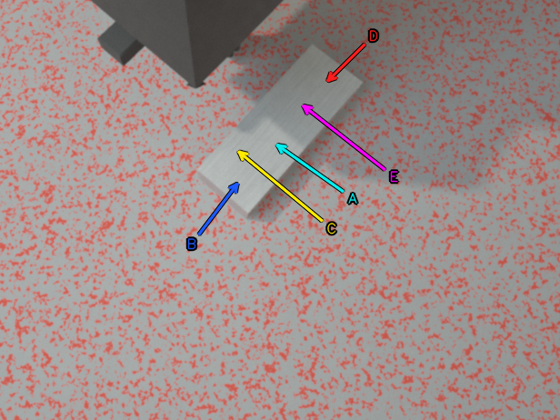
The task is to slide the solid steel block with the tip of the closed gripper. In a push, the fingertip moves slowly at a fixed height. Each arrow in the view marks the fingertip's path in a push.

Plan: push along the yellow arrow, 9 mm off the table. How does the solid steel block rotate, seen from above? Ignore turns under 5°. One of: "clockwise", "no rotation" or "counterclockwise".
clockwise

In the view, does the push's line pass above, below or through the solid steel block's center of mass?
Below it

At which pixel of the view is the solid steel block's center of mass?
(279, 130)

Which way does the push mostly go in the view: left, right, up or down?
left

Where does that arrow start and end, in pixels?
From (321, 220) to (239, 152)
